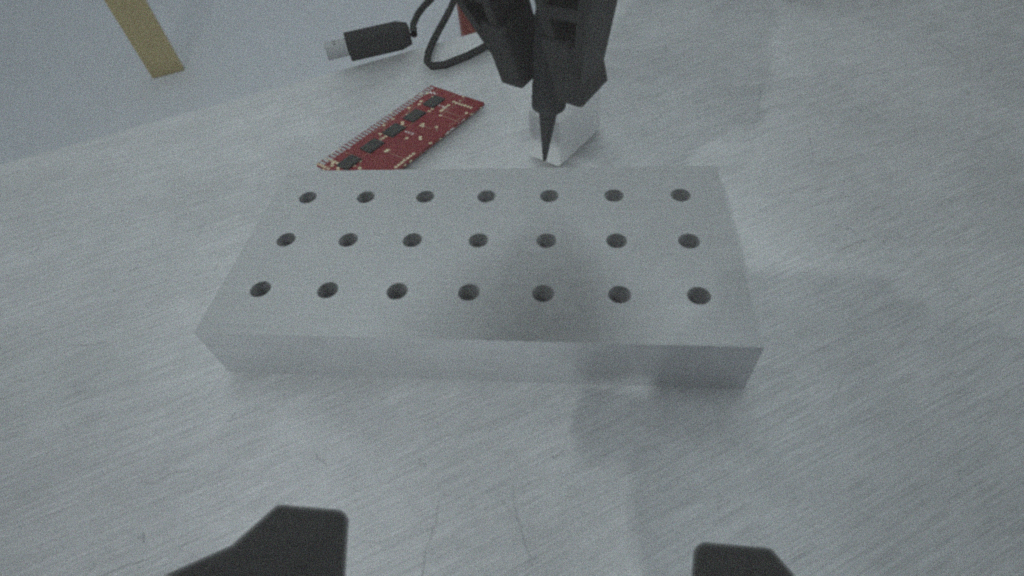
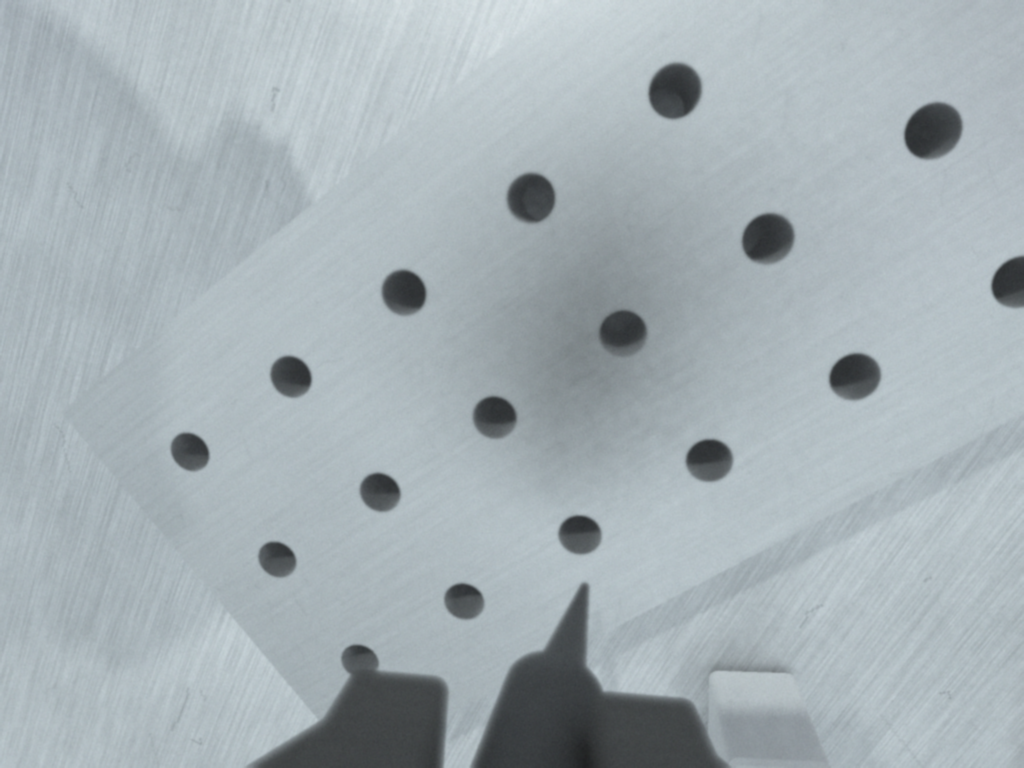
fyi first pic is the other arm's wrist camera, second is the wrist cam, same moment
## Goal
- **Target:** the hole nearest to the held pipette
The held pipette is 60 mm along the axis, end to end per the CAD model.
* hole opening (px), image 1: (549, 195)
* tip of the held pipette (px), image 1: (544, 160)
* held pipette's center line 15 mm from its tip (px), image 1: (547, 119)
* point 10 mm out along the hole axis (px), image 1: (548, 171)
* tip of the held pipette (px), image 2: (584, 586)
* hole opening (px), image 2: (580, 535)
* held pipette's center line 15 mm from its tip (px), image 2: (563, 662)
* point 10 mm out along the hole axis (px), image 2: (577, 571)
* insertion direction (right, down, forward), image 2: [0.13, -0.26, 0.96]
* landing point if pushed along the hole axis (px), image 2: (587, 533)
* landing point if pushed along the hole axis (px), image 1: (546, 195)
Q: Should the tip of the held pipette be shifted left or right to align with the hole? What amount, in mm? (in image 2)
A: 1.1 mm left
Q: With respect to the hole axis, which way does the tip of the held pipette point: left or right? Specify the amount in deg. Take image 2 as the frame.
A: 7 degrees right
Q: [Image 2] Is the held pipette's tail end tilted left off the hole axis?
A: yes
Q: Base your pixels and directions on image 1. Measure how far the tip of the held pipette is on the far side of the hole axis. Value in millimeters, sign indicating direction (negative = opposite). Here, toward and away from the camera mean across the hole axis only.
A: 0.4
